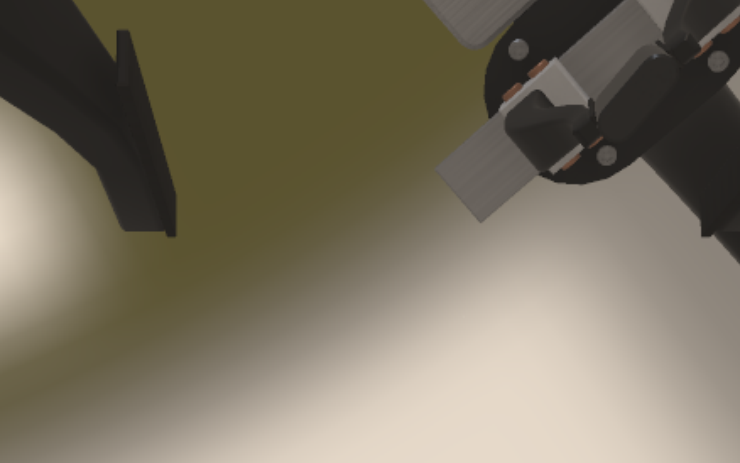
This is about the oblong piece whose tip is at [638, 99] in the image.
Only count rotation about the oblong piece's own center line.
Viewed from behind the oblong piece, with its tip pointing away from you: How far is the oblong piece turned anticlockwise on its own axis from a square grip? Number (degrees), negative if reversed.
-9.2

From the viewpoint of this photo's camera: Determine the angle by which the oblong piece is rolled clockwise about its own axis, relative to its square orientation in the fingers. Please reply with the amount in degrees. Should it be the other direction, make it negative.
-9.2

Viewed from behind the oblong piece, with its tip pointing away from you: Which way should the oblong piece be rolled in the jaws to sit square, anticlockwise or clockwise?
Anticlockwise

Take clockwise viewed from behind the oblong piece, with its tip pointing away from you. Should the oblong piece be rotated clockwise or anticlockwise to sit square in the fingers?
Anticlockwise
